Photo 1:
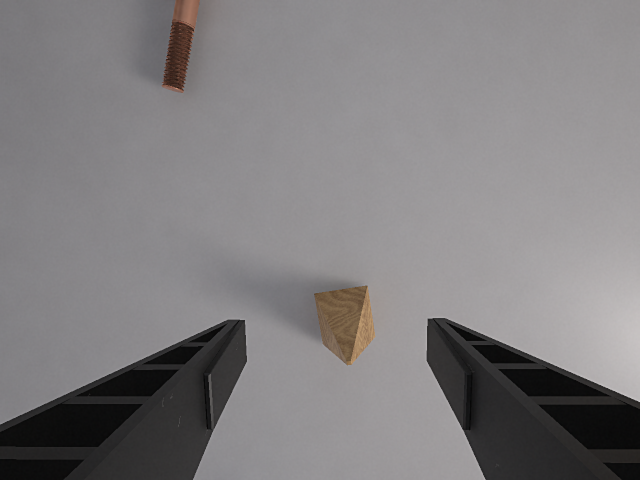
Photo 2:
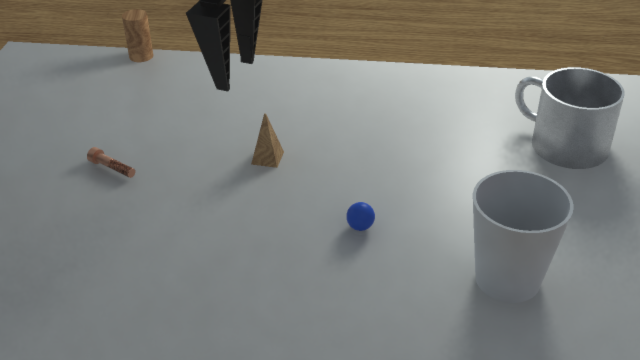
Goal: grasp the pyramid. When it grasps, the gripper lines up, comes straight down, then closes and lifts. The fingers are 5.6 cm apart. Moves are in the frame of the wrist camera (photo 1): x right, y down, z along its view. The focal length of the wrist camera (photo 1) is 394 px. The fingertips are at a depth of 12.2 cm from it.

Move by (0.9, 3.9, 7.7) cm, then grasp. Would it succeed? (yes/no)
no
